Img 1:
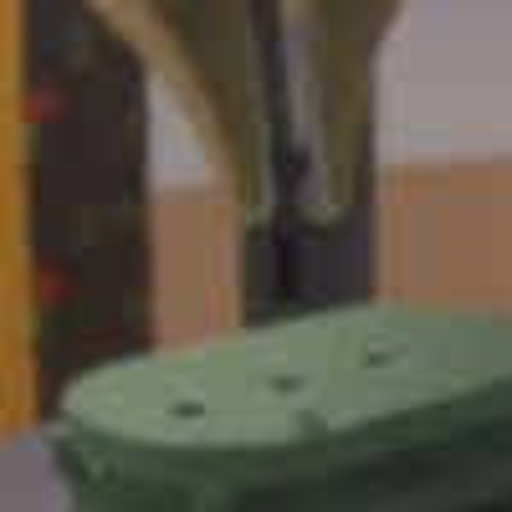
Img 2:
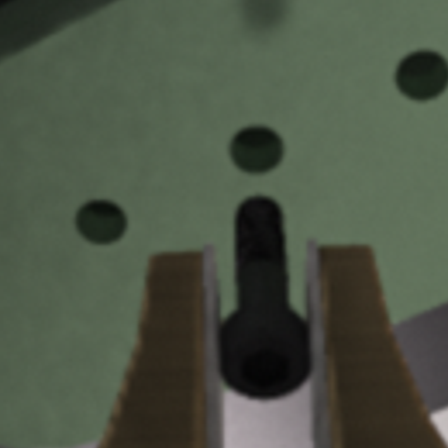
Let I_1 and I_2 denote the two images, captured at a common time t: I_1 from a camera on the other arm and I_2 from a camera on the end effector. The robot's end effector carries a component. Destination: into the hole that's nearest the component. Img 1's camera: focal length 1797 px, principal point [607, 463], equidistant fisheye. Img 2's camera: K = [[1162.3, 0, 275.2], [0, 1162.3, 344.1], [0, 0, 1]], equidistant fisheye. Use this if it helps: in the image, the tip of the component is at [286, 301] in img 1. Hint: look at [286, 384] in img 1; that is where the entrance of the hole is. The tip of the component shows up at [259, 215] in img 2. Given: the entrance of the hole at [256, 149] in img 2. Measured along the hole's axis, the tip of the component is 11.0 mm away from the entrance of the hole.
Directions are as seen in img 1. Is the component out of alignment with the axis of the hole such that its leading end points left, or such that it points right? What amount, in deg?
0°
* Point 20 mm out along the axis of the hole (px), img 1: [285, 231]
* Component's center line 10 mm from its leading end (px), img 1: [285, 224]
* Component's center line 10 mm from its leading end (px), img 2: [262, 287]
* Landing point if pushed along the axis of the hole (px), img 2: [256, 149]
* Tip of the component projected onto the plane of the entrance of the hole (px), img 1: [287, 384]

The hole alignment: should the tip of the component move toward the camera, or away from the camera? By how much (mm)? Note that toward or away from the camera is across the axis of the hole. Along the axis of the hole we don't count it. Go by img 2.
0 mm
